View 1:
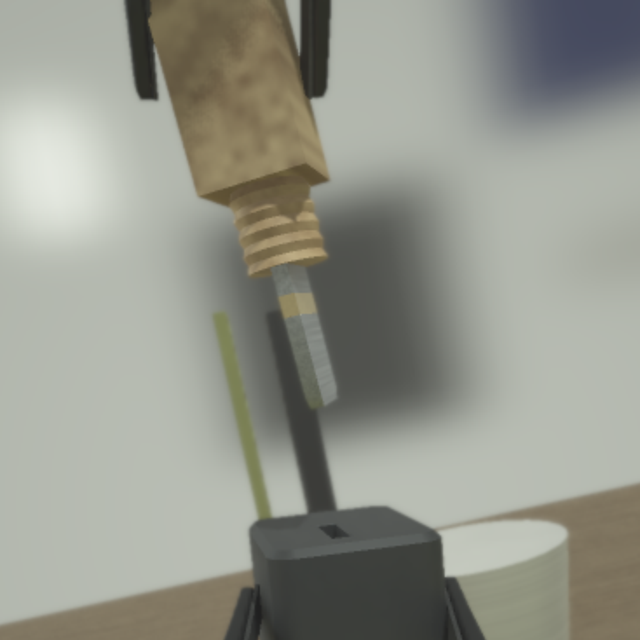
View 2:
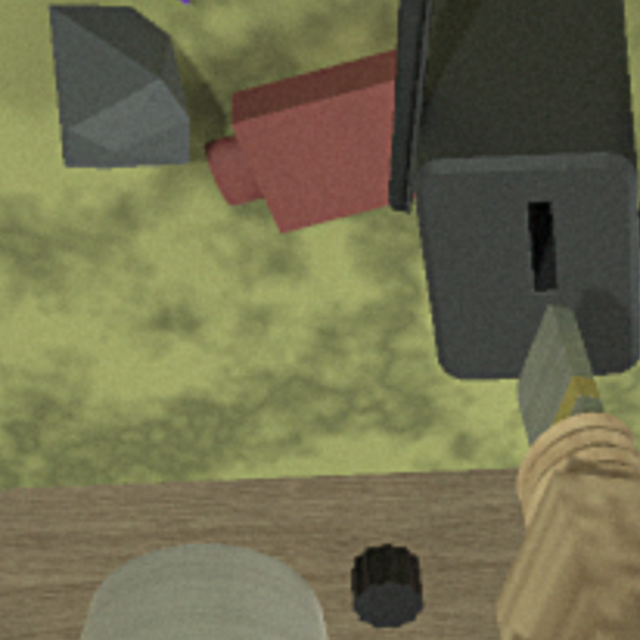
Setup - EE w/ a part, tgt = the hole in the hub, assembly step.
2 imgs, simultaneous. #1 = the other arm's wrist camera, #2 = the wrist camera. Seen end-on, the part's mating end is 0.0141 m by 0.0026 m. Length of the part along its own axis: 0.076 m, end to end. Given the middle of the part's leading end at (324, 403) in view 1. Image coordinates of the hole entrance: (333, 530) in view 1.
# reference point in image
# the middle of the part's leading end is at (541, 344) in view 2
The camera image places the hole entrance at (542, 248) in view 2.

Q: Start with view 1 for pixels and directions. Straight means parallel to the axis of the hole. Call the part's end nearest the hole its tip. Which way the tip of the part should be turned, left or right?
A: It should be turned to the left.
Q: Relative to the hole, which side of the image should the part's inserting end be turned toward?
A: Left
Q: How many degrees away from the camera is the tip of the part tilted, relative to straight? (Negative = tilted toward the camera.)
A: 2°
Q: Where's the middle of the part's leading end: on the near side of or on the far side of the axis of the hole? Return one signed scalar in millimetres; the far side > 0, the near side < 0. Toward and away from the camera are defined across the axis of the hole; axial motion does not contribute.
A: -2
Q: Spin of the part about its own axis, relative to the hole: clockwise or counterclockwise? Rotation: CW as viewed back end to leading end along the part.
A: Clockwise
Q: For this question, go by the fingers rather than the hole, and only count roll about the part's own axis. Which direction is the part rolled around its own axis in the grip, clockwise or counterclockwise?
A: Clockwise
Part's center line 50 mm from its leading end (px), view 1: (242, 93)
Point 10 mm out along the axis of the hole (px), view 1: (328, 472)
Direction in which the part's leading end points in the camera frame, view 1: [0.25, 0.95, 0.18]
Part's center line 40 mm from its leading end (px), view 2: (607, 580)
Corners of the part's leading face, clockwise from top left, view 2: (548, 304), (565, 307), (535, 383), (518, 380)
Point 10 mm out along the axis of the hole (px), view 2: (542, 295)
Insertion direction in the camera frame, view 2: [-0.04, -0.72, 0.69]
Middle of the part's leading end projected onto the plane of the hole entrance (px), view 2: (541, 238)
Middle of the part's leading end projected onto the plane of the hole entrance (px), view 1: (336, 531)
